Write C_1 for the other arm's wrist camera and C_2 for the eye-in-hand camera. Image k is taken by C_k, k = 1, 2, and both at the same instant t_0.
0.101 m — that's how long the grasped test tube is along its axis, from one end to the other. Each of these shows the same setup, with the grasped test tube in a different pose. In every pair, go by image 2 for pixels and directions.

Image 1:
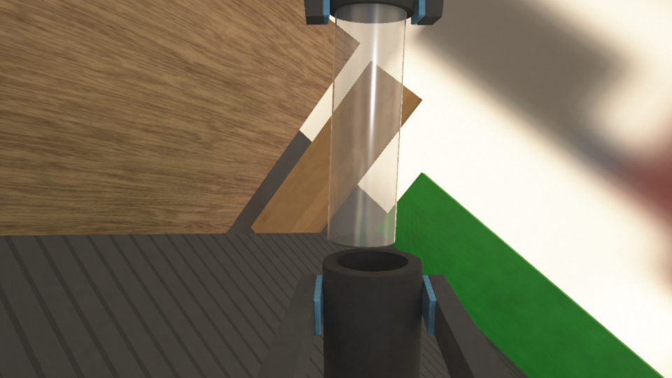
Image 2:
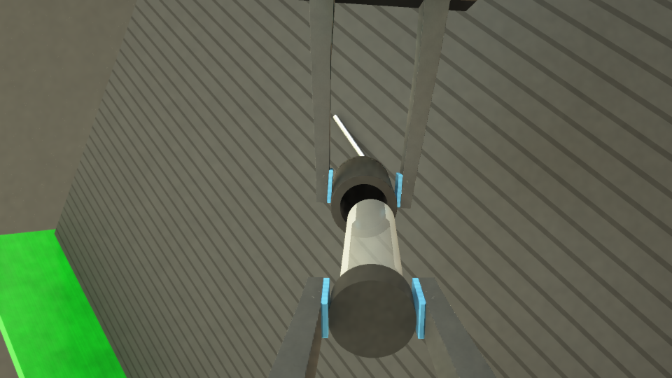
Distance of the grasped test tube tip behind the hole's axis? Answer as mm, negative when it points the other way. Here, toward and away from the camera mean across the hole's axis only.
6.6
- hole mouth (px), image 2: (363, 207)
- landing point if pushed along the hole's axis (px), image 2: (370, 217)
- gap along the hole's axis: 6.2 mm

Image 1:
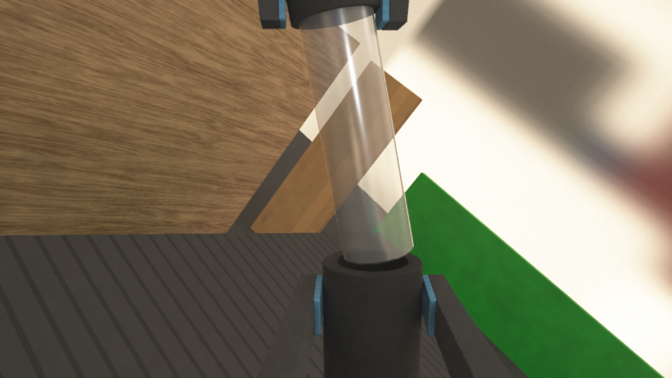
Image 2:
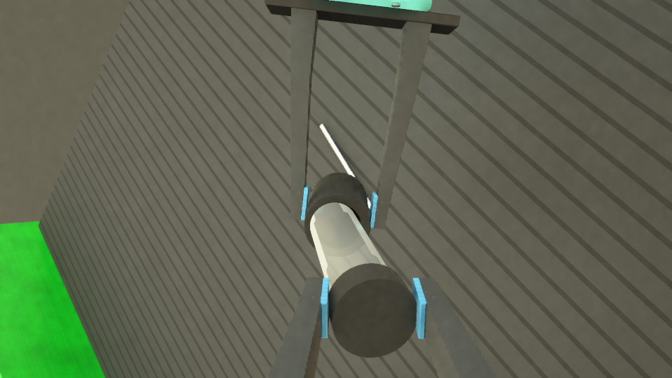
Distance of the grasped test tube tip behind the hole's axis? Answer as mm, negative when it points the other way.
-2.2
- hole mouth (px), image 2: (337, 226)
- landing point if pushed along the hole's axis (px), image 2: (333, 222)
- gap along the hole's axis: 3.5 mm

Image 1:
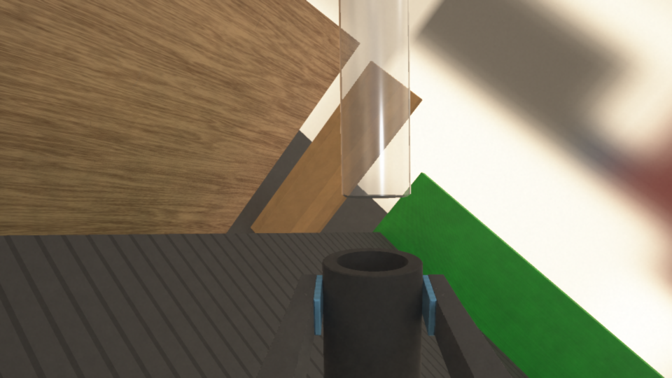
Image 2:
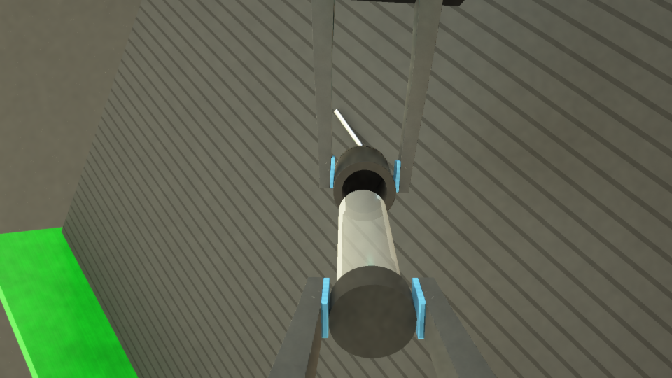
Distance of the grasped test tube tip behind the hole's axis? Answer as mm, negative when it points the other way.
4.0
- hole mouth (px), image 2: (364, 191)
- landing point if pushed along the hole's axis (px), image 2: (361, 198)
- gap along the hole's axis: 24.6 mm

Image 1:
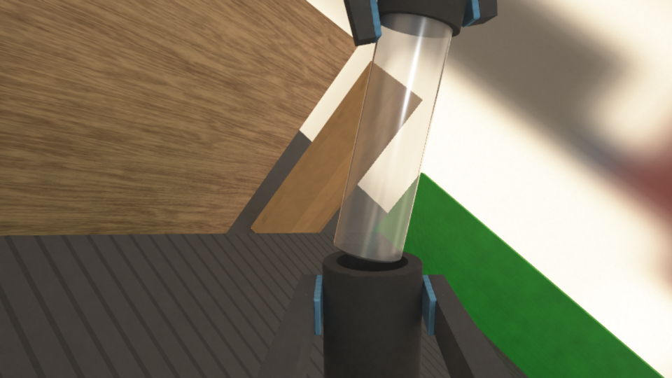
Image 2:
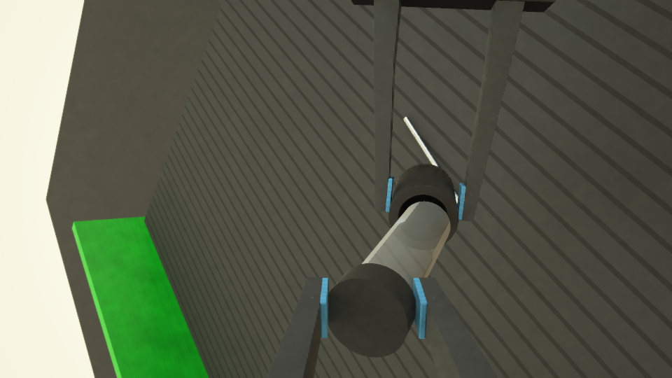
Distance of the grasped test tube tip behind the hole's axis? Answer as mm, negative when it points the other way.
2.2
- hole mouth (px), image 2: (423, 218)
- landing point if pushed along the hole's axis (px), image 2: (426, 222)
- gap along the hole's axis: 2.7 mm

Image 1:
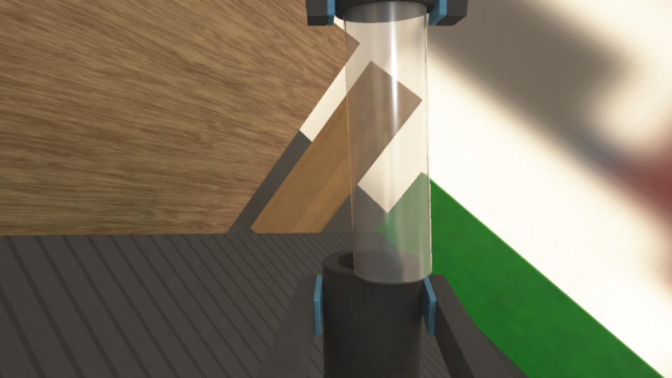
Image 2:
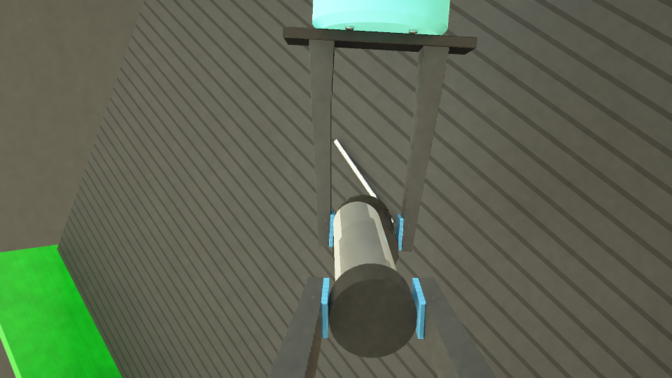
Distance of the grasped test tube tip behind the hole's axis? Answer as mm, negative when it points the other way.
-18.1
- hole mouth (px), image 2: (365, 251)
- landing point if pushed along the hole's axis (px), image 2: (356, 223)
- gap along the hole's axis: 0.6 mm
